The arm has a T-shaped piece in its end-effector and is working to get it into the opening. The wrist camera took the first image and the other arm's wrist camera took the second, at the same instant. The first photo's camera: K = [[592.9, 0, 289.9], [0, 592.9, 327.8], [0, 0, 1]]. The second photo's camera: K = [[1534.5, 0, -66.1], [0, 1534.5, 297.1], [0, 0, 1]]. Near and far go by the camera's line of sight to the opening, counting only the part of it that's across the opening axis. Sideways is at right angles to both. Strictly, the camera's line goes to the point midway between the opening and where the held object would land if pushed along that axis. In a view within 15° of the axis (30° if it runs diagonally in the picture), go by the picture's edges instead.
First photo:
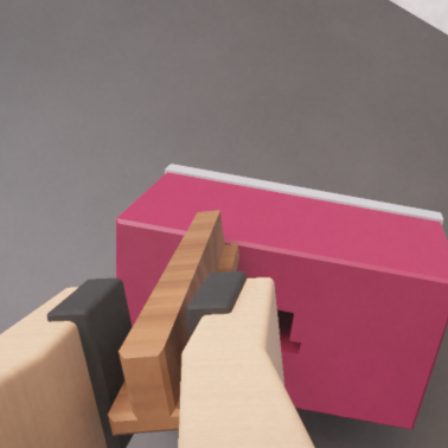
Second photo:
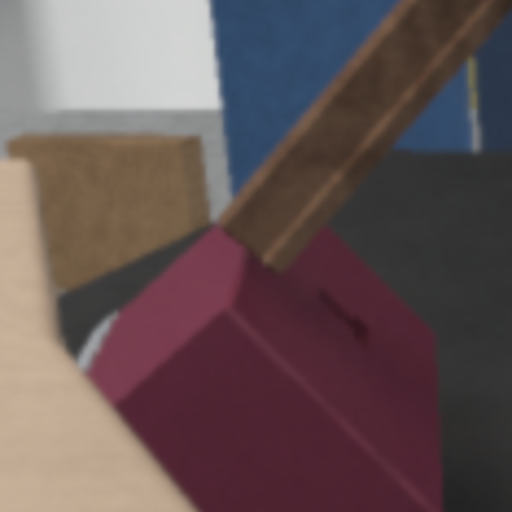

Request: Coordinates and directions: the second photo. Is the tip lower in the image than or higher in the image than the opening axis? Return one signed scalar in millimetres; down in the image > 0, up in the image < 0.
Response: -24.0

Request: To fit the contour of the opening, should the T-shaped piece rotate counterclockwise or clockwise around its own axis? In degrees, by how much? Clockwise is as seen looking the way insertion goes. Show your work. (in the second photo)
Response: Across its tip, its midline runs from [221, 227] to [269, 262]
Matched to the opening, that would run from [220, 225] to [269, 264]
So it's rolled about 14° counterclockwise
=> clockwise, 14 degrees

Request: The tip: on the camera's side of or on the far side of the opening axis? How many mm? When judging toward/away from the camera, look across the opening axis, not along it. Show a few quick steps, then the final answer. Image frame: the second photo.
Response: The second photo: tip at [245, 245], opening at [344, 316]
The first photo: tip at [212, 234], opening at [279, 330]
Let g be the gap along the axis, d the offset away from the second photo's camera, and s the offset downward in the second photo
s ≈ -24.0 mm
In the second photo it looks -5.0 mm out along the axis: 0.97 g + 0.24 d + 0.01 s = -5.0
In the first photo it looks -25.0 mm across the axis (right is positive): 0.99 d - 0.12 s = -25.0
Solving: g = 2.1 mm, d = -28.2 mm
=> camera's side, 28.2 mm

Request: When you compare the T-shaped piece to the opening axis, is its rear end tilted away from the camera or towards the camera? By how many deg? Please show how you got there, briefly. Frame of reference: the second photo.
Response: If it were straight, the T-shaped piece would be seen about 75° from end-on
It's seen about 80° from end-on
Its rear end leans 80 - 75 = 5° away from the camera, so its tip points towards the camera
=> away, 5 degrees
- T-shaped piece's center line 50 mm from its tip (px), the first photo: [188, 295]
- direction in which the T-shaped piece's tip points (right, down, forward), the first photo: [-0.02, -0.40, 0.92]
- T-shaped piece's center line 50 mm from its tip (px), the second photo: [419, 41]
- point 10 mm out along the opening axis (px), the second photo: [380, 286]
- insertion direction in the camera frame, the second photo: [-0.64, 0.64, 0.42]
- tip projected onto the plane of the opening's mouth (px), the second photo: [237, 252]
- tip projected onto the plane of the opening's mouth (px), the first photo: [214, 231]
